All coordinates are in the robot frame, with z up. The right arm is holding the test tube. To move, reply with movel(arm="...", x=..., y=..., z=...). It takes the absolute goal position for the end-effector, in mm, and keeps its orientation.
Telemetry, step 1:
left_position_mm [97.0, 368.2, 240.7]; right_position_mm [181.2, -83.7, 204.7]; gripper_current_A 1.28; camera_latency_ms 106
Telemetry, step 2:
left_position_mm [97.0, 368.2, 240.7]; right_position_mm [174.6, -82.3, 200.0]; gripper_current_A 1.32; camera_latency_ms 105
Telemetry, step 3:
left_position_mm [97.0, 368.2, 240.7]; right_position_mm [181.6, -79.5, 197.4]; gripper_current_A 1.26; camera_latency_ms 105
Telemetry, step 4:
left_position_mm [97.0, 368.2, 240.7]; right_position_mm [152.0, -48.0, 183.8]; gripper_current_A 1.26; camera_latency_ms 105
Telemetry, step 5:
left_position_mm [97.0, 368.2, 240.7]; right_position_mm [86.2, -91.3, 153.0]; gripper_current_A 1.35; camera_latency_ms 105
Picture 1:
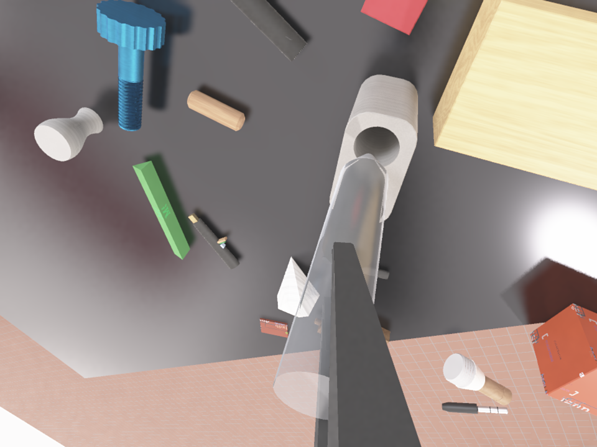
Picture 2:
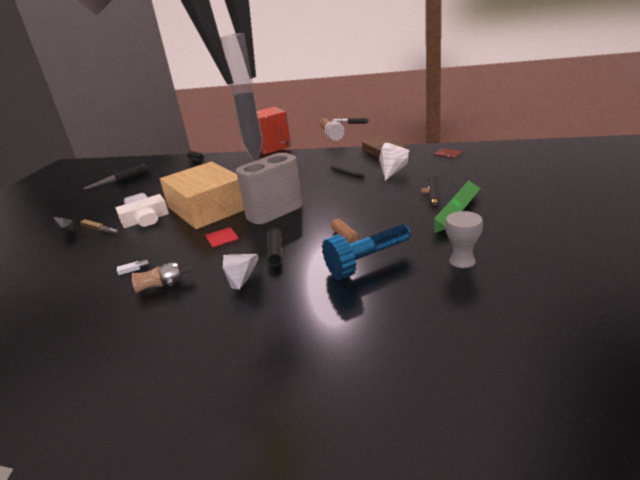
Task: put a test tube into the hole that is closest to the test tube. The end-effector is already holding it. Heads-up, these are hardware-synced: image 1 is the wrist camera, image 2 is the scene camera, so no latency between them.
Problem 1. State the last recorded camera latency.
105 ms

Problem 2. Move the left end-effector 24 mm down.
movel(arm="left", x=97.0, y=368.2, z=216.7)
